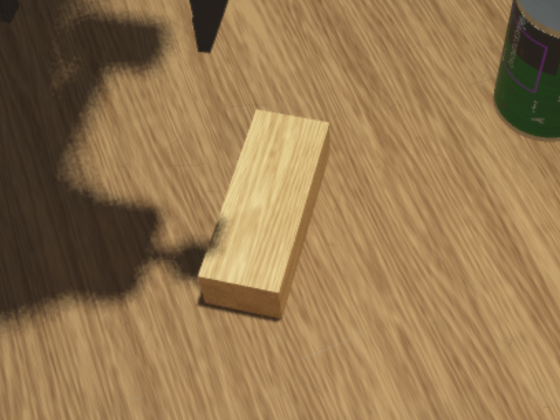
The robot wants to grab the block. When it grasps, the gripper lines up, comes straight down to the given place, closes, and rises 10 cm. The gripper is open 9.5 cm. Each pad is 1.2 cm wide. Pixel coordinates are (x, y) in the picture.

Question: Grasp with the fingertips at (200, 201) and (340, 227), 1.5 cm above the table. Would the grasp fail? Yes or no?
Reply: No
